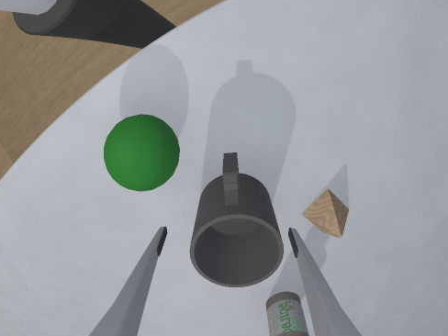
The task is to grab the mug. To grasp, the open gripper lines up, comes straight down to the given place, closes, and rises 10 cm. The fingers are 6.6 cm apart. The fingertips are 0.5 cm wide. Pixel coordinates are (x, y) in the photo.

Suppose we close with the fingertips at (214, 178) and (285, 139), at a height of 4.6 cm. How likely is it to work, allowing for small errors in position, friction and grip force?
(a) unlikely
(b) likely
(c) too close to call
c
